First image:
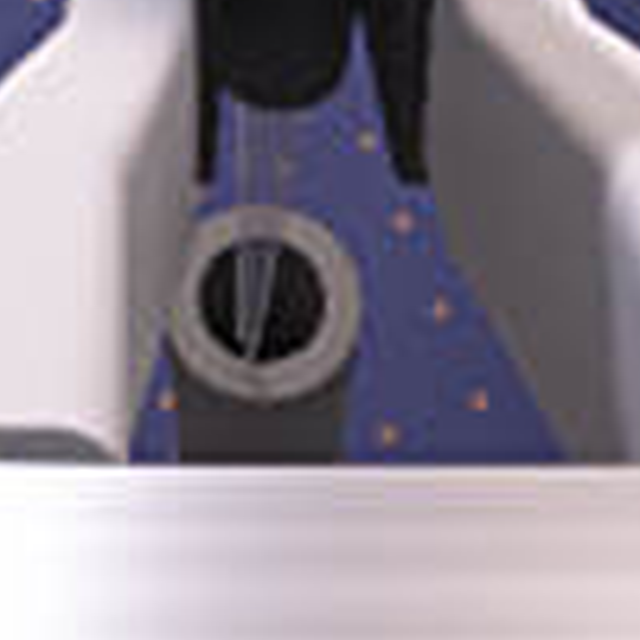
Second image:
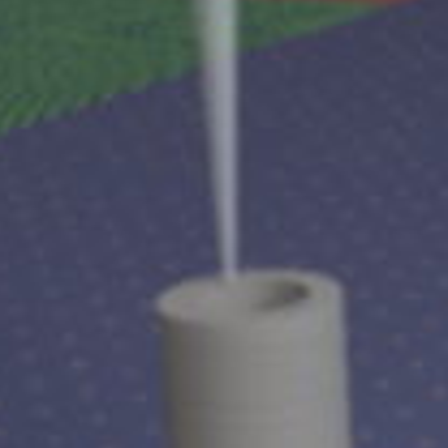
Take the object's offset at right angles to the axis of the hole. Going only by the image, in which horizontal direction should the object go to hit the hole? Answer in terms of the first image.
Rightward
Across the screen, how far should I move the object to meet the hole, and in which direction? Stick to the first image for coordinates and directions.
1 mm to the right
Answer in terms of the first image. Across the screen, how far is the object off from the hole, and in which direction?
1 mm to the left
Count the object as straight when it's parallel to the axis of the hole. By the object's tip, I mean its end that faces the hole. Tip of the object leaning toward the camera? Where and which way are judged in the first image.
Yes
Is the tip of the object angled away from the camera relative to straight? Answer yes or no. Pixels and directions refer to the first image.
no
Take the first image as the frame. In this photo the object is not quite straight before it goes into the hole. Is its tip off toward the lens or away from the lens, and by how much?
Toward the lens, 5°
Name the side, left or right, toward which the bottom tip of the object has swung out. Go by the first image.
left
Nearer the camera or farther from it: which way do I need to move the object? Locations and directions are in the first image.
Farther from it.
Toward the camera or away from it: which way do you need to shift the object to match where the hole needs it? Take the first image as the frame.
Away
